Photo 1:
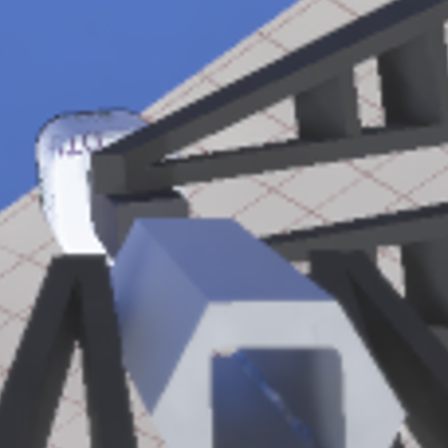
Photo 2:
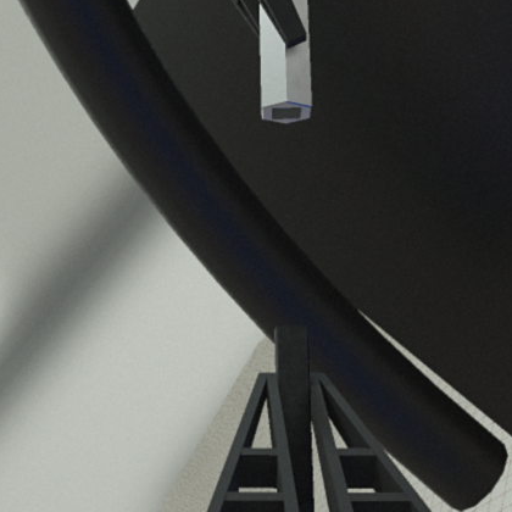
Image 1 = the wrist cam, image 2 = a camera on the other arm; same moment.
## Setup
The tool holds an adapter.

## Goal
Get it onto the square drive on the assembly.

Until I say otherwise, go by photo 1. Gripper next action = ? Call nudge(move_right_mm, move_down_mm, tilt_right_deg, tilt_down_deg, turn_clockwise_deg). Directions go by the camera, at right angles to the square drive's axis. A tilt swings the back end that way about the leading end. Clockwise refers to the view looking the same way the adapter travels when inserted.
nudge(2.1, 0.5, 0, 0, -4)
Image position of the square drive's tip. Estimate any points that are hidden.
(156,239)
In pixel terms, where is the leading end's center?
(187,302)
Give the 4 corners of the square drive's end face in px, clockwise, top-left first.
(115,204), (189,197), (197,274), (123,281)
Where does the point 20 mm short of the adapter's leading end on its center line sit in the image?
(219,343)
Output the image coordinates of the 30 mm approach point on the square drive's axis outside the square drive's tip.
(191,279)
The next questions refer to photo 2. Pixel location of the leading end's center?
(286,113)
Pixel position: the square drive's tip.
(290,328)
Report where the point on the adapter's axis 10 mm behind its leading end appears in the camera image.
(285,73)
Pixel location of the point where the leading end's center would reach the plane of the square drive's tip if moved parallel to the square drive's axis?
(293,329)
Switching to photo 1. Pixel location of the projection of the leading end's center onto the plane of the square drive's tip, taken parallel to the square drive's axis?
(131,233)
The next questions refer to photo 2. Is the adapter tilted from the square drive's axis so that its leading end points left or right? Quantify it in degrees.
0 degrees
